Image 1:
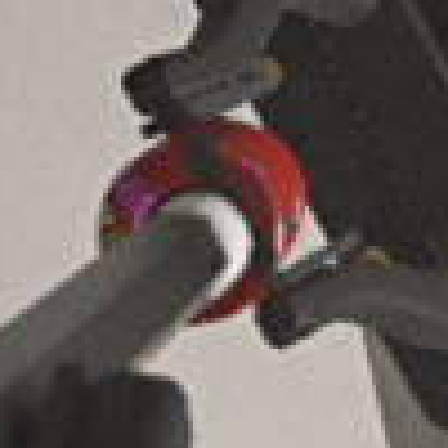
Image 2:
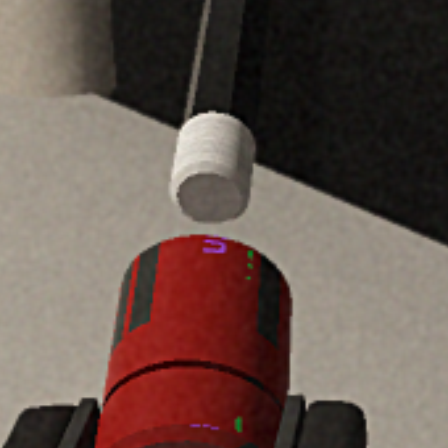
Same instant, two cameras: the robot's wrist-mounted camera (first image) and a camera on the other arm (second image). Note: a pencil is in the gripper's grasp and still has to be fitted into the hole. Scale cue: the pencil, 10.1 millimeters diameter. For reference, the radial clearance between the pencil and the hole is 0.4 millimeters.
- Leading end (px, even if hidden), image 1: [200, 241]
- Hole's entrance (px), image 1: [189, 235]
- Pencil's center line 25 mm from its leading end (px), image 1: [161, 275]
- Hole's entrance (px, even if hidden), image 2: [207, 298]
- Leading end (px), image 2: [209, 198]
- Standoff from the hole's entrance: 15.5 mm
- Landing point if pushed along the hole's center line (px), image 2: [201, 276]
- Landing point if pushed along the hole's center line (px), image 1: [217, 221]
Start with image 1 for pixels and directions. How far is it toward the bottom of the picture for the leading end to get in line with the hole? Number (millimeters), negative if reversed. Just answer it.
1.6
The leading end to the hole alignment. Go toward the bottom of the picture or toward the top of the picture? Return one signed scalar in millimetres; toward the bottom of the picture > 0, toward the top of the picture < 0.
1.6
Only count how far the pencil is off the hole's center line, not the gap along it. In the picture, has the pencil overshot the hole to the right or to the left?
It has overshot to the right.
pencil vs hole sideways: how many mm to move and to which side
3.2 mm, left
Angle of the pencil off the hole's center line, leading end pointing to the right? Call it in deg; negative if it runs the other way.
1
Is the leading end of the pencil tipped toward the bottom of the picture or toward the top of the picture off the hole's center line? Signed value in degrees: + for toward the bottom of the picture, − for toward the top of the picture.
1
